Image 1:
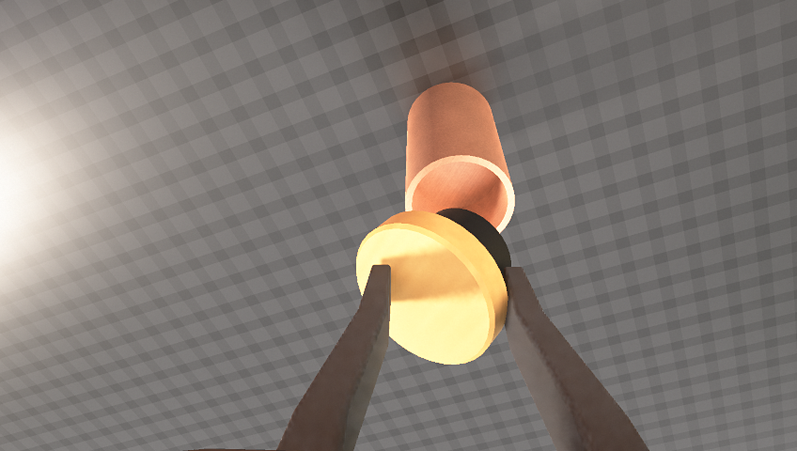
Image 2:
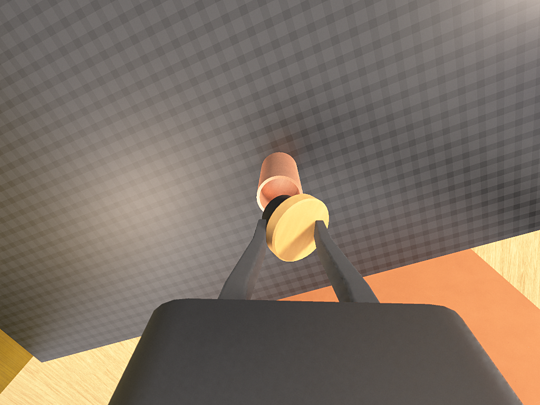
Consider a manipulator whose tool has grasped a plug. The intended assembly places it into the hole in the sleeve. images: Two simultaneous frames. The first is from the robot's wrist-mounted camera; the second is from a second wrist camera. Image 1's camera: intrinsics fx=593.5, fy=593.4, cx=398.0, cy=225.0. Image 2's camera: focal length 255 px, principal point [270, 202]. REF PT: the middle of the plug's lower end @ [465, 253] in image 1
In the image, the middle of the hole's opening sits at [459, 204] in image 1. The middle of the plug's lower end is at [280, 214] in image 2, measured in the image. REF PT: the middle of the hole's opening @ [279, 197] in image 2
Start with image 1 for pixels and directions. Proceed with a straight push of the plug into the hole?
Not yet. Tilt the plug's rear end 32 degrees right and 6 degrees away from the camera, pivoting on its leading end. Then guide it straight in.
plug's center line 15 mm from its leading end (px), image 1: [437, 280]
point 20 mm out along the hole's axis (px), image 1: [463, 240]
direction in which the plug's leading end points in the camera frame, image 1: [0.56, -0.44, 0.70]
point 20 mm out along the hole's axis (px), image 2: [280, 210]
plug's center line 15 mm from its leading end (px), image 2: [294, 225]
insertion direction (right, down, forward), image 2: [0.02, -0.44, 0.90]
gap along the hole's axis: 26.0 mm
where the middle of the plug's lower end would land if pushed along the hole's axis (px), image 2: [279, 197]
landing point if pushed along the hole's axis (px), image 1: [459, 204]
